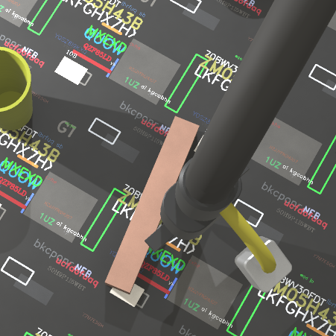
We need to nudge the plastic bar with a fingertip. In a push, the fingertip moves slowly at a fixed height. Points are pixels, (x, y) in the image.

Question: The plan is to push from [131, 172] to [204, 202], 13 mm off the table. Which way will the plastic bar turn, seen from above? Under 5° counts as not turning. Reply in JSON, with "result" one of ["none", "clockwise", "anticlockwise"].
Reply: {"result": "clockwise"}

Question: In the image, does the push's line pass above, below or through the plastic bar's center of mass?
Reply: Above it

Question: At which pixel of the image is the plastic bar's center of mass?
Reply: [152, 204]
